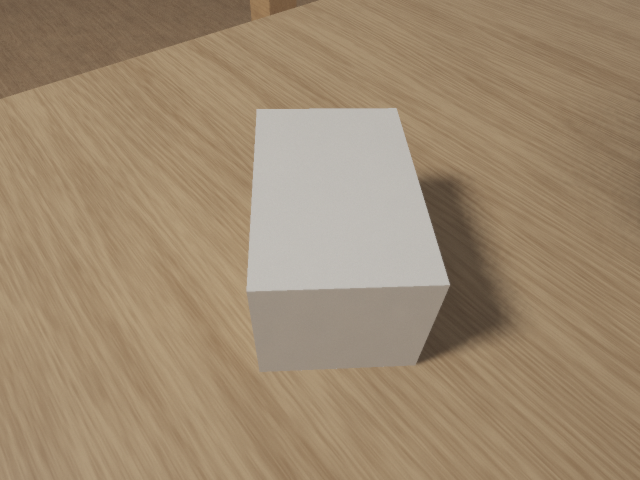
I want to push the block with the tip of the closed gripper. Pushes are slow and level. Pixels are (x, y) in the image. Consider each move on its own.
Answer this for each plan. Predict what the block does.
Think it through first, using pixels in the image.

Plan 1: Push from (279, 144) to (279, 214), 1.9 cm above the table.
Center of mass: (332, 231)
Looking along the push, its line passes 2.3 cm right of the center of mass.
Pushing on the right turns it counterclockwise.
Answer: It slides, and turns counterclockwise by about 15° (seen from above).

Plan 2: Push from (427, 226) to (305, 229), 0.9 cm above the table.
Center of mass: (332, 231)
Looking along the push, its line passes 1.9 cm right of the center of mass.
Pushing on the right turns it counterclockwise.
Answer: It slides, and turns counterclockwise by about 20° (seen from above).

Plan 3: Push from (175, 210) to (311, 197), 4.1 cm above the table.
Center of mass: (332, 231)
Looking along the push, its line passes 0.8 cm left of the center of mass.
Pushing on the left turns it clockwise.
Answer: It slides, and turns clockwise by about 10° (seen from above).

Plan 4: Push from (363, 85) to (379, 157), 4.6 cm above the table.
Center of mass: (332, 231)
Looking along the push, its line passes 2.1 cm left of the center of mass.
Pushing on the left turns it clockwise.
Answer: It slides, and turns clockwise by about 15° (seen from above).

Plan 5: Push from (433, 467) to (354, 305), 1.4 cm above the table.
Center of mass: (332, 231)
Looking along the push, its line passes 0.1 cm left of the center of mass.
That leaves almost no lever to turn it.
Answer: It slides along with almost no turn.
